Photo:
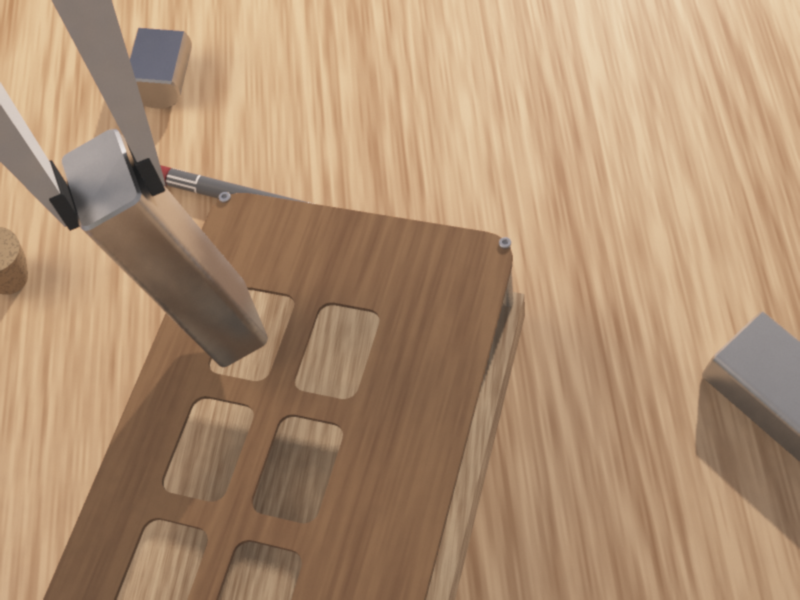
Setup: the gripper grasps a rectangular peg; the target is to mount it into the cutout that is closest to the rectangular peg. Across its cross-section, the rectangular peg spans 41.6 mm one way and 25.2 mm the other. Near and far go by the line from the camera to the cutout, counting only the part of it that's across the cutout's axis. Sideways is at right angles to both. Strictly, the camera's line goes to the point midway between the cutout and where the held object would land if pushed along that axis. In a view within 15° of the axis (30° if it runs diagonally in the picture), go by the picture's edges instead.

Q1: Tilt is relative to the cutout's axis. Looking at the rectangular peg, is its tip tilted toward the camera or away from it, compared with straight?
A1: toward
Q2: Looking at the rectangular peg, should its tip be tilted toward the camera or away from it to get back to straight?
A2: away
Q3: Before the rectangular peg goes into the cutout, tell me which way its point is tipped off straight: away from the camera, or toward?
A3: Toward
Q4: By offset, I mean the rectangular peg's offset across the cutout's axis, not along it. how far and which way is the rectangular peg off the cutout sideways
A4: 5.8 mm left
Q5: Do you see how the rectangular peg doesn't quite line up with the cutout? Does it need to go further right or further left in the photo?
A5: It needs to go further right.
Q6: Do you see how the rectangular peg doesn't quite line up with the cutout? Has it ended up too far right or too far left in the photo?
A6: It's ended up too far left.
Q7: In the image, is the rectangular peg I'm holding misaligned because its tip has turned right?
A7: Yes
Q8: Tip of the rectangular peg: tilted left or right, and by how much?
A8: Right by 9.8°
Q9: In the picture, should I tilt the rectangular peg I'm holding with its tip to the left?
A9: Yes
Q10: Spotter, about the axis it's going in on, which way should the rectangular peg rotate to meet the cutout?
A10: Clockwise
